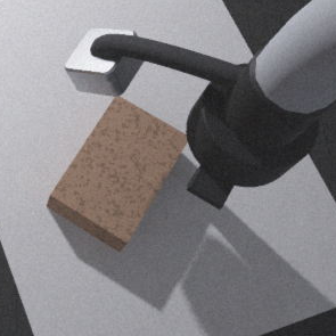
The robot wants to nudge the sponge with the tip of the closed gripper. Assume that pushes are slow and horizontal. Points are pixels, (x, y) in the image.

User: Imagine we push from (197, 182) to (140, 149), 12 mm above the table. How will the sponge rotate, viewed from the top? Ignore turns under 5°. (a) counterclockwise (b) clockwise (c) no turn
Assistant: a
